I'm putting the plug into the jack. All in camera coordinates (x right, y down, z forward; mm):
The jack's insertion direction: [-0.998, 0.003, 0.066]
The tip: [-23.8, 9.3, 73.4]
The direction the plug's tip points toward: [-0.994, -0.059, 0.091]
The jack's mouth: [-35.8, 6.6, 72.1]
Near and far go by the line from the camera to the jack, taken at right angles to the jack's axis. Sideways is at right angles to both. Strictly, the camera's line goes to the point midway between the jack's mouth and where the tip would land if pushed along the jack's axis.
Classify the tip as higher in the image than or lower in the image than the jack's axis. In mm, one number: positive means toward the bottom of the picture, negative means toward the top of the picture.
2.5
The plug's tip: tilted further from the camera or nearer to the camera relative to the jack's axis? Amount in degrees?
further, 1°
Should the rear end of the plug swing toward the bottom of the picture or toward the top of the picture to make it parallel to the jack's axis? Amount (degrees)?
up, 4°
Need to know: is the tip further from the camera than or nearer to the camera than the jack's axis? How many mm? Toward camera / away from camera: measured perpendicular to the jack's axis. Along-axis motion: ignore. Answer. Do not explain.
further, 2.4 mm
